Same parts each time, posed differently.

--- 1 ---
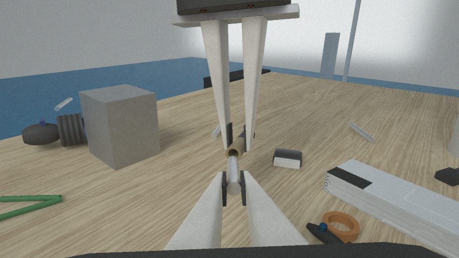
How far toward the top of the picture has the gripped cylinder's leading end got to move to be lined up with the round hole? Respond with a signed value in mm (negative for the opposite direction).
+1.0
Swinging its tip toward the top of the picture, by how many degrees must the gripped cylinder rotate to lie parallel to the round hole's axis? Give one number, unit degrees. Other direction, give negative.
+7.3
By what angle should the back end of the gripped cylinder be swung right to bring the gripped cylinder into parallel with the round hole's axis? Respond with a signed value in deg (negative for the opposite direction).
-16.0
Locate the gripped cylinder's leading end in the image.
[232, 161]
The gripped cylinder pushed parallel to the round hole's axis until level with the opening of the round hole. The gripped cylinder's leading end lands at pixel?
[236, 155]
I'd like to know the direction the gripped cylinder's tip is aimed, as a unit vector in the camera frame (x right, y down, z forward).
[0.00, -0.14, 0.99]

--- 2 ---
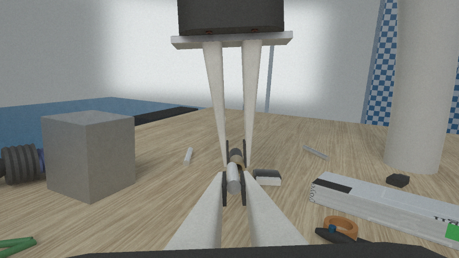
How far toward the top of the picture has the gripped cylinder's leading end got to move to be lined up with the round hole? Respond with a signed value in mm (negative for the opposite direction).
-5.1
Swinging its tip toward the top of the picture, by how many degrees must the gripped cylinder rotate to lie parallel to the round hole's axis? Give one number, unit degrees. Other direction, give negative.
+4.4
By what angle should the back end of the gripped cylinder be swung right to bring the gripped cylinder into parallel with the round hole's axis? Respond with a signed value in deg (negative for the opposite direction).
-0.4
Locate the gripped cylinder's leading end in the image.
[231, 167]
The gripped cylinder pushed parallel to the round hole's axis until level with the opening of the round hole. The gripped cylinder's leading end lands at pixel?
[231, 163]
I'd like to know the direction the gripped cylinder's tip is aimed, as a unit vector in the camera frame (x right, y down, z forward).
[-0.01, -0.05, 1.00]
